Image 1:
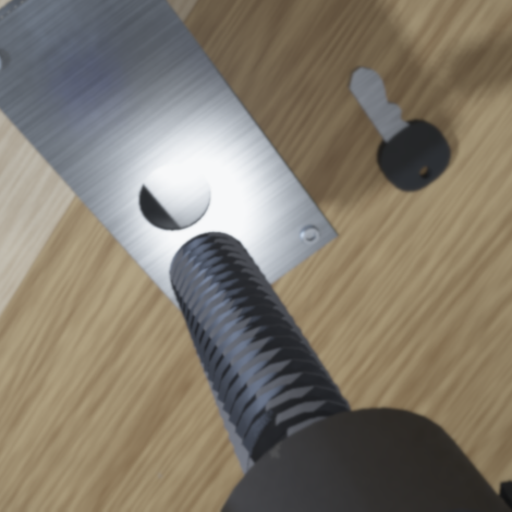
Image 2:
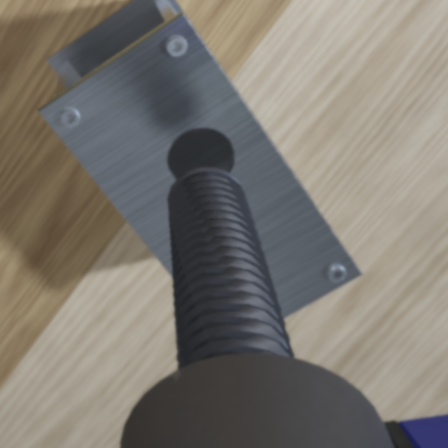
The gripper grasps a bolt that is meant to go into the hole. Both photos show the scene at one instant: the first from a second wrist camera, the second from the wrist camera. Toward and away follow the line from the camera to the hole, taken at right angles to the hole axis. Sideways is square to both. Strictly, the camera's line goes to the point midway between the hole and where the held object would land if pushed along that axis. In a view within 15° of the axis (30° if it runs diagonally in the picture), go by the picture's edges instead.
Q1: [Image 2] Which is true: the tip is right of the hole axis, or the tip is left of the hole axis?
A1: Left

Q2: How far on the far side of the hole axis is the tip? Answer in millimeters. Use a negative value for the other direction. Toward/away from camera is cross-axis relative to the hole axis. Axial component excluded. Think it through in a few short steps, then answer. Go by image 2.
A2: Image 2: tip at (206, 200), hole at (201, 158)
Image 1: tip at (208, 267), hole at (175, 198)
Let g be the gap along the axis, d the offset away from image 2's camera, and s the offset to the right in image 2
s ≈ -2.0 mm
In image 2 it looks 8.0 mm out along the axis: 0.49 g + 0.87 d + 0.01 s = 8.0
In image 1 it looks 13.9 mm out along the axis: 0.45 g - 0.89 d + 0.12 s = 13.9
Solving: g = 23.5 mm, d = -4.0 mm
Final answer: -4.0

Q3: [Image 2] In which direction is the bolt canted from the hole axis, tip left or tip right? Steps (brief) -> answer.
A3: Tip at (206, 200)
50 mm back along its center line: (245, 420)
If it were straight, that would be at (285, 416)
The difference has a component of 38.7 px left
At about 8.21 px/mm, that's 38.7 / 8.21 = 4.7 mm
Its tail end leans asin(4.7 / 50) = 5° that way, so its tip points right
Final answer: Right
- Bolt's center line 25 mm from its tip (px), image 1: (252, 351)
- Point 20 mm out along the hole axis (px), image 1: (187, 243)
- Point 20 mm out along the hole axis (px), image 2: (218, 203)
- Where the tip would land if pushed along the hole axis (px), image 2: (187, 147)
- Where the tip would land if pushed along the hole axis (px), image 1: (190, 209)
